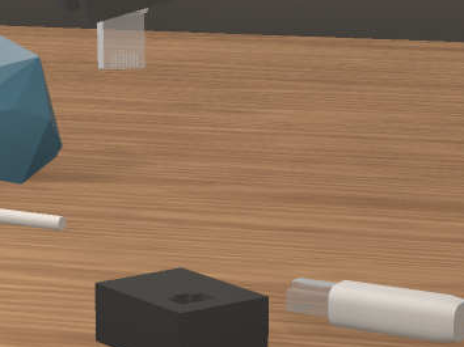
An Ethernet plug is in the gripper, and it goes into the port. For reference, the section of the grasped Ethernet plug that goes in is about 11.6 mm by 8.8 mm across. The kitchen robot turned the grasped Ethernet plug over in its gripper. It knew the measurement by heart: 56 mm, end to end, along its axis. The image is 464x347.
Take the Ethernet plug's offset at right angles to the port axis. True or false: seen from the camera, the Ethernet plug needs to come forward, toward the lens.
False
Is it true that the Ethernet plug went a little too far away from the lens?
No
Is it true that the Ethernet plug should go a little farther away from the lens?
Yes
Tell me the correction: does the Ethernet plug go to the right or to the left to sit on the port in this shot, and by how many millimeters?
To the right, 19.2 millimeters
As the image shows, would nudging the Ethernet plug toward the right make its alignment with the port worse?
No
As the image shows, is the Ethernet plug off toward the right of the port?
No
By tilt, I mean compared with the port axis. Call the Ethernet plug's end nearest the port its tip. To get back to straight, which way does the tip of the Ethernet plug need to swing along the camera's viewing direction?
Away from the camera
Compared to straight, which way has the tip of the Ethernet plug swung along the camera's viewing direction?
Toward the camera
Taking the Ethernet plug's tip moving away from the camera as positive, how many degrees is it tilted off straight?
-11°
